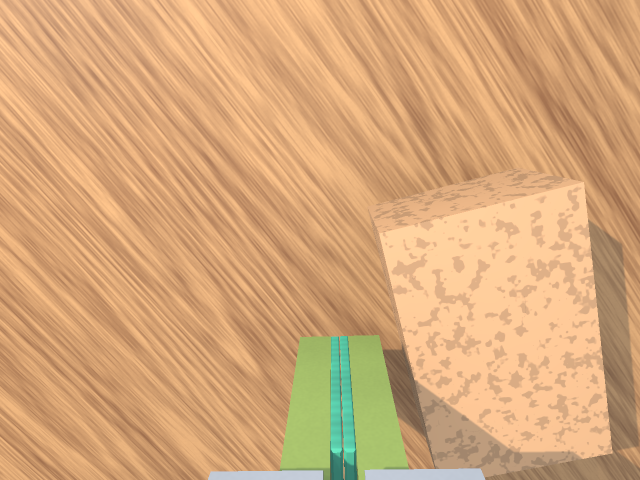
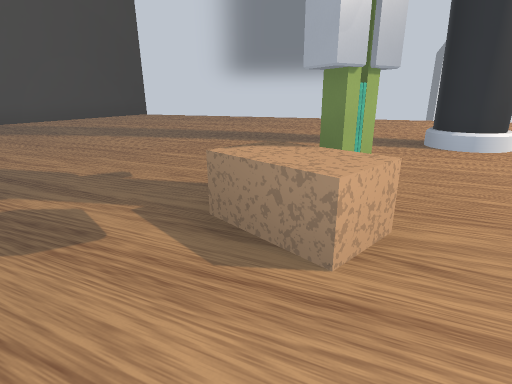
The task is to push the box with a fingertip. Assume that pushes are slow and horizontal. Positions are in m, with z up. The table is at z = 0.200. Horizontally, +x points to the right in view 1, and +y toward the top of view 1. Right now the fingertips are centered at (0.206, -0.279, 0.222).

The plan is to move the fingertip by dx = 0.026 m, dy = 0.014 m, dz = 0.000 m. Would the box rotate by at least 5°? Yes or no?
Yes

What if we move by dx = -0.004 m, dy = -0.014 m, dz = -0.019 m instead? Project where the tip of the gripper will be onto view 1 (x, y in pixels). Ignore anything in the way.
(328, 368)
